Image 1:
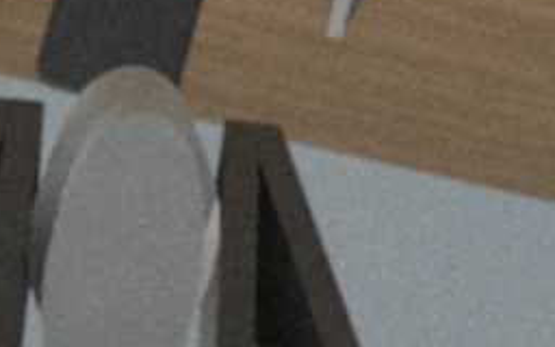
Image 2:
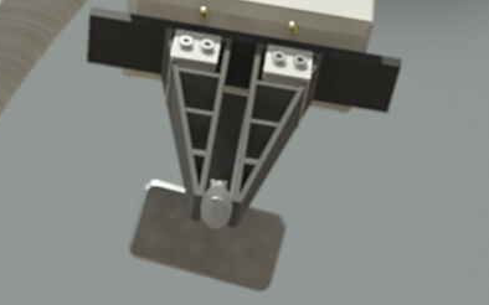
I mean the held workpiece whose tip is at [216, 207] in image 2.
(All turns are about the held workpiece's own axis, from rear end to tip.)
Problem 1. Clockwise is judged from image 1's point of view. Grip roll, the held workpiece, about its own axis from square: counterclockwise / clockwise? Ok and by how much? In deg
4.4° clockwise
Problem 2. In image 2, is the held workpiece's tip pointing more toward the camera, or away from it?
toward
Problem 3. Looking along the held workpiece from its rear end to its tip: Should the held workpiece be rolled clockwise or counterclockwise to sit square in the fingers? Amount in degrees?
4.4° counterclockwise
